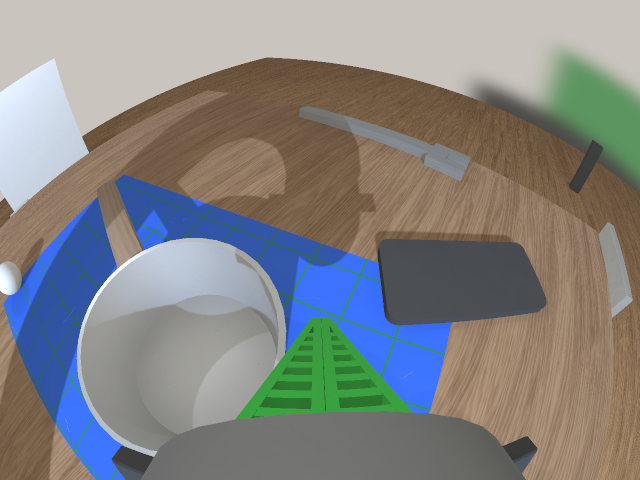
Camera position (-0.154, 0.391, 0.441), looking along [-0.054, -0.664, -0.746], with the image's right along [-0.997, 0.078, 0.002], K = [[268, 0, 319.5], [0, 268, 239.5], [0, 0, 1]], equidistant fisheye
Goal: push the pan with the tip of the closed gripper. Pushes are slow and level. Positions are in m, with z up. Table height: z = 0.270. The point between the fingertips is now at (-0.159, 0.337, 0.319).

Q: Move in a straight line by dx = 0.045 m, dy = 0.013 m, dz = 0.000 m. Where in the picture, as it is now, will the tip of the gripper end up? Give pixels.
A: (230, 350)

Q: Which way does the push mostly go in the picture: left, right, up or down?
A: left

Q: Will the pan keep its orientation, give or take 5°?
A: No

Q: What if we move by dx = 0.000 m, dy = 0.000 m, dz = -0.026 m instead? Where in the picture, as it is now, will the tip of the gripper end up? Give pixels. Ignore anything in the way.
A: (320, 341)

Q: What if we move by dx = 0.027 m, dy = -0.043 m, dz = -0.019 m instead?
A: (272, 275)

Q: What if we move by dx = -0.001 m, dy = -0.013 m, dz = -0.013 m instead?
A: (321, 311)
